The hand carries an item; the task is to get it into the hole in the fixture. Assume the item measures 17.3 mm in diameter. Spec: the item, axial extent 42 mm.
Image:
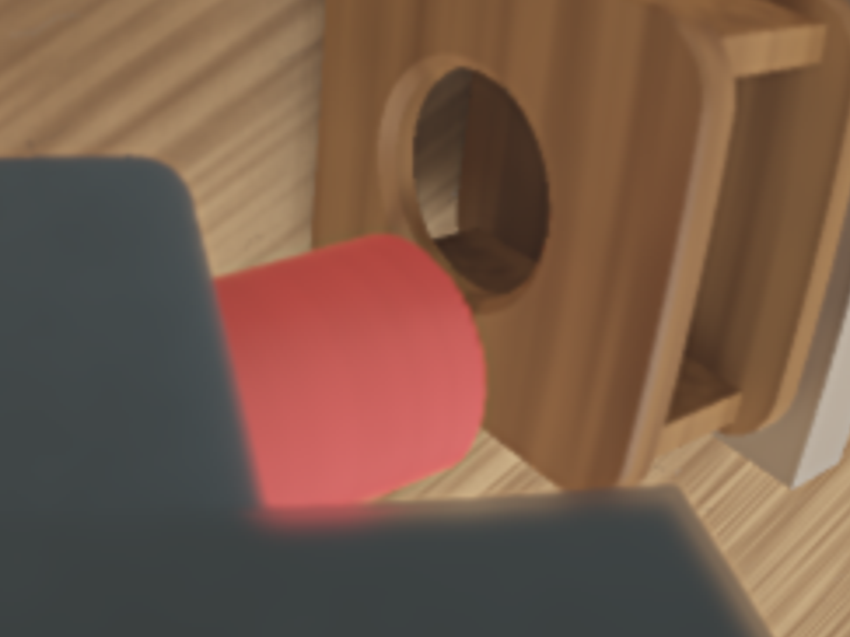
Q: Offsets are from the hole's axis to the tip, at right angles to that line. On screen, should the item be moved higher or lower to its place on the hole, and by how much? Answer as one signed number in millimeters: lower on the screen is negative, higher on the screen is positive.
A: +11.1 mm
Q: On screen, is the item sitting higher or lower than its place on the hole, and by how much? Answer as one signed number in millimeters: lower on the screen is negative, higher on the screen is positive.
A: -11.1 mm
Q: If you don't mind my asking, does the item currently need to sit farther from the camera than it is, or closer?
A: farther
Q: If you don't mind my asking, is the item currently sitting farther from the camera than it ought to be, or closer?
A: closer
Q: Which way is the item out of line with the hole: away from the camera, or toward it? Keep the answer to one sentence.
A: It is out of line toward the camera.
